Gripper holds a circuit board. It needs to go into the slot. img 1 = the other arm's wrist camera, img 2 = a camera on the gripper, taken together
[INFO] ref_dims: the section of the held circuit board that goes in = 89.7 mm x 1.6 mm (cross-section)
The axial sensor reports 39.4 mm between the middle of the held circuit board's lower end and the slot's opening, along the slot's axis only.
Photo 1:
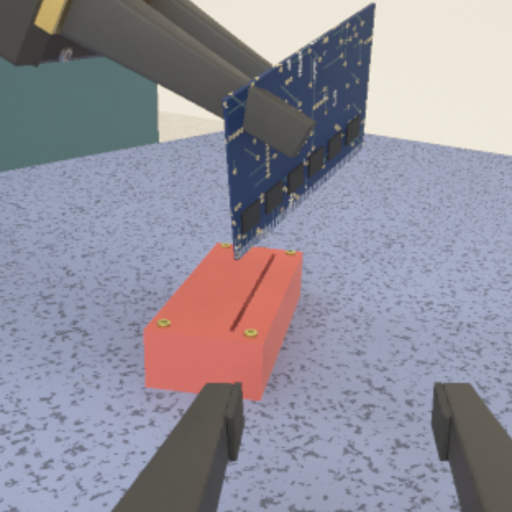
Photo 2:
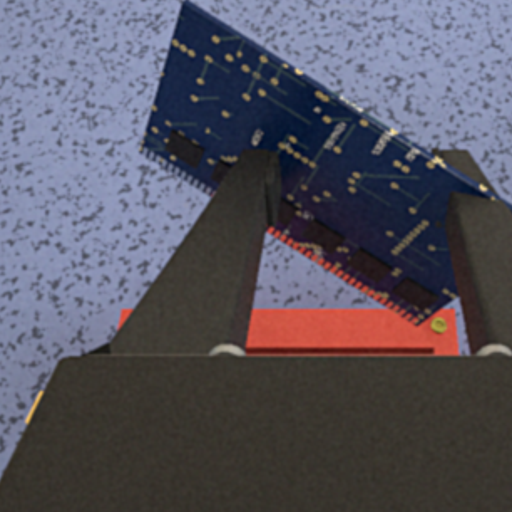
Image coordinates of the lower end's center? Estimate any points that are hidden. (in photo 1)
[304, 198]
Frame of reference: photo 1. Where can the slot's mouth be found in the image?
[255, 286]
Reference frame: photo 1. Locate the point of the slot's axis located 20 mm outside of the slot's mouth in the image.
[257, 240]
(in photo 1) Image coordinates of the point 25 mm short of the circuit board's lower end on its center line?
[306, 142]
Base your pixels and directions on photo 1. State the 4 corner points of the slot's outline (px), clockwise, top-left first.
[271, 254], [275, 255], [235, 328], [229, 328]
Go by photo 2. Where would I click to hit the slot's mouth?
[285, 350]
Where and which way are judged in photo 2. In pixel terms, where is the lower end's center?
[279, 237]
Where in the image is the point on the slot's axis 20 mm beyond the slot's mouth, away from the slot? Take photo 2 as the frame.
[280, 328]
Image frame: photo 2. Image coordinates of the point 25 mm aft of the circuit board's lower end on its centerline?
[309, 195]
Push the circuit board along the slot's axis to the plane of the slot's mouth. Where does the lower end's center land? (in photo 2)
[289, 292]
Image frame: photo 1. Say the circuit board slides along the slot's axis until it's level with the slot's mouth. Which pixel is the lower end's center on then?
[298, 291]
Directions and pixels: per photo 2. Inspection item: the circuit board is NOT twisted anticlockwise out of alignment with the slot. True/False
True
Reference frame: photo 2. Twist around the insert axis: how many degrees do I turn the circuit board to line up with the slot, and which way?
24°, counterclockwise
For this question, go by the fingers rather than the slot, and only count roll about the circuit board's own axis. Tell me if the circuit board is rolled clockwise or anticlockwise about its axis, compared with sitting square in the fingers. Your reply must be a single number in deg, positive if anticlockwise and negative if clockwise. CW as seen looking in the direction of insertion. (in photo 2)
-24
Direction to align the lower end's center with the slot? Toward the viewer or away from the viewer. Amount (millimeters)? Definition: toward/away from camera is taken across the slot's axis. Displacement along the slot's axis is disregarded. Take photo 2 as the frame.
17 mm toward
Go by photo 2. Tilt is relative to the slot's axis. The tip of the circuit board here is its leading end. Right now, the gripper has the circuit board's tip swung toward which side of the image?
Left
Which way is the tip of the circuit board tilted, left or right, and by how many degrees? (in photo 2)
Left, 21 degrees
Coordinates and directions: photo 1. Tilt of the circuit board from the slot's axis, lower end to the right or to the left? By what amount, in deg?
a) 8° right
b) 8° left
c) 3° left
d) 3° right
d
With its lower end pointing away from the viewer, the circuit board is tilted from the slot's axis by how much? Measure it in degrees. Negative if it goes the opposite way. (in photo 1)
+22
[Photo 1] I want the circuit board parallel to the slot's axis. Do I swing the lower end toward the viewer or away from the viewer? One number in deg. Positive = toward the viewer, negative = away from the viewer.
+22
